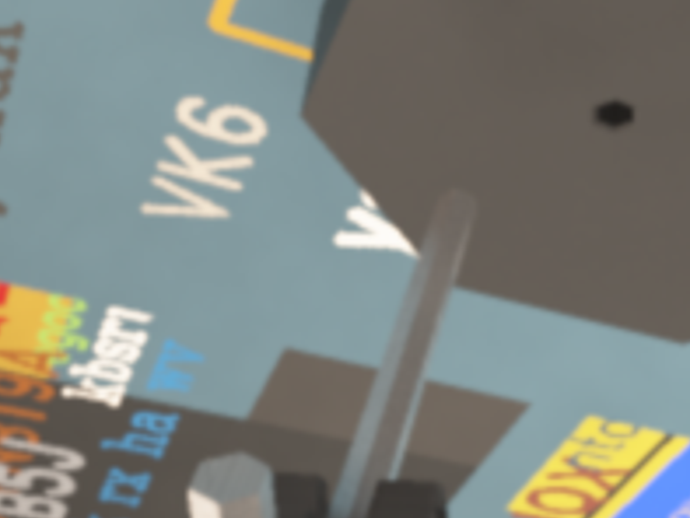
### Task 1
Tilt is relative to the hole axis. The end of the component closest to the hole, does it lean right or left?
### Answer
It leans right.
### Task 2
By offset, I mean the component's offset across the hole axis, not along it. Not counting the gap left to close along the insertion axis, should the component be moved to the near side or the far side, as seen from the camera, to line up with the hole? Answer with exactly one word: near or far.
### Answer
far
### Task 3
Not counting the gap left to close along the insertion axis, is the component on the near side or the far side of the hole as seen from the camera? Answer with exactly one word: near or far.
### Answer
near
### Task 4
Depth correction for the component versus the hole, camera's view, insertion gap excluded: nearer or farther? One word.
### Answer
farther
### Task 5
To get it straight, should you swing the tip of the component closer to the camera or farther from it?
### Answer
closer
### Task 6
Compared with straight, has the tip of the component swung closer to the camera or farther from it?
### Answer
farther
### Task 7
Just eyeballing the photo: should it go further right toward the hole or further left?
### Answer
It should go further right.
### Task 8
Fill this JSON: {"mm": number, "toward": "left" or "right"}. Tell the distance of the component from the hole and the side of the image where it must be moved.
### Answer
{"mm": 17.1, "toward": "right"}
